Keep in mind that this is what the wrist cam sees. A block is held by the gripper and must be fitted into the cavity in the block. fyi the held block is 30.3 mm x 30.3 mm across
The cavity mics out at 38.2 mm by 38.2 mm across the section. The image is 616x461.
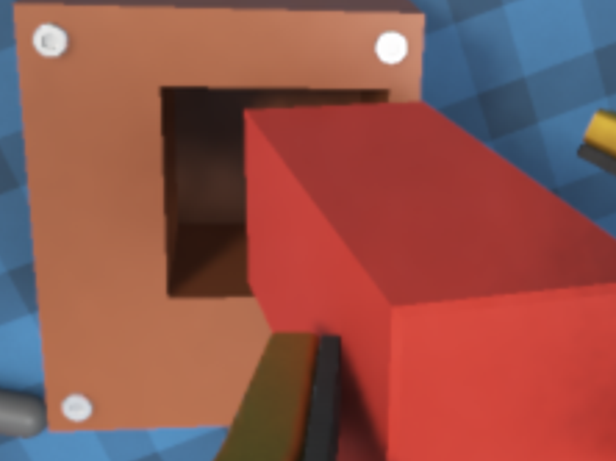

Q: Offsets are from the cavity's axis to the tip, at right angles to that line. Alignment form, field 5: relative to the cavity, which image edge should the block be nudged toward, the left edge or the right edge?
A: Left edge
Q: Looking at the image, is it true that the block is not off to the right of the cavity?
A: No
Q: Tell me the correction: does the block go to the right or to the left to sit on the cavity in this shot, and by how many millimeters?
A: To the left, 10 millimeters
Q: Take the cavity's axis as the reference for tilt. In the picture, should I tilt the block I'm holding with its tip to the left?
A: No
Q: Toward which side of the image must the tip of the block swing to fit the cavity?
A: Right
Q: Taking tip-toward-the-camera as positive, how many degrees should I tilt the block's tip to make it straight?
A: -2 degrees
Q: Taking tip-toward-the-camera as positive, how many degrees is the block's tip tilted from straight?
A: 2 degrees
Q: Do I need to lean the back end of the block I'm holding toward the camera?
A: Yes.
